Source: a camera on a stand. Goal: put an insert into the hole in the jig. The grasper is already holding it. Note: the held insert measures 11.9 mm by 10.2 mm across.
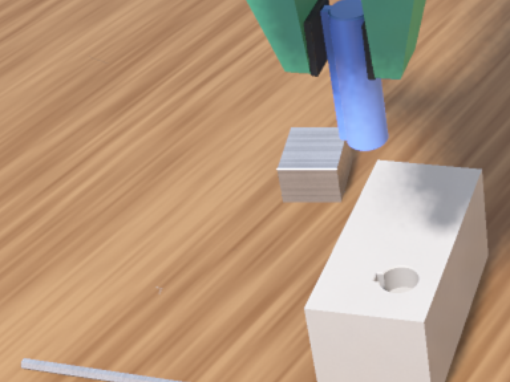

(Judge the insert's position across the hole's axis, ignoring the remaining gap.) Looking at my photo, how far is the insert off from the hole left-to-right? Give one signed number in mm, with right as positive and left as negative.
-4 mm

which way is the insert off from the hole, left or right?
left

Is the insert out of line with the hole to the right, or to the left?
left

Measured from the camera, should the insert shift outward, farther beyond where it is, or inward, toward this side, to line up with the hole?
Outward

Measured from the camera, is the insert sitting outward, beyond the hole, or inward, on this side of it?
Inward
